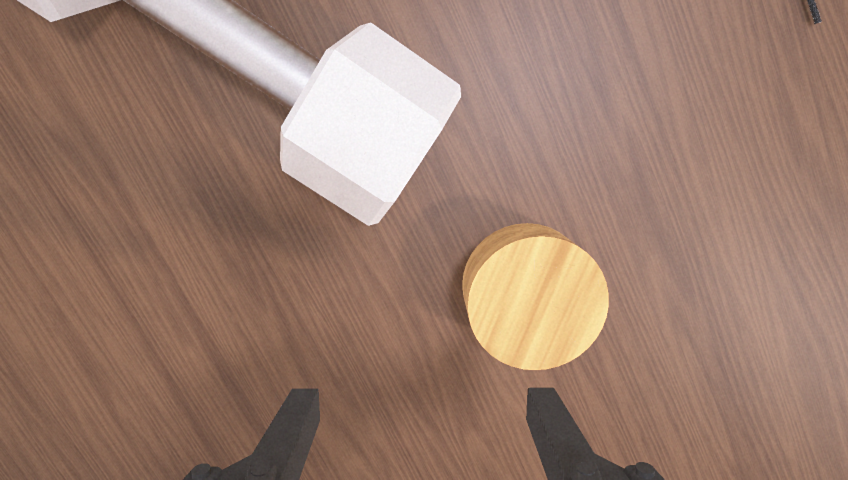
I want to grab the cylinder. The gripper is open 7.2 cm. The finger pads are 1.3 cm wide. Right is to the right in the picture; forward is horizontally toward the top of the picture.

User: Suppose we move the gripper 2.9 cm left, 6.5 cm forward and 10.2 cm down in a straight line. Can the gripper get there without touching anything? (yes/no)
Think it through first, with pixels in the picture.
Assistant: Path of the gripper's tip: [423, 404] to [366, 186]
Height above the table: 8.7 cm to -1.5 cm
After 6.7 cm, a finger hits the cylinder at [488, 279].
Answer: no
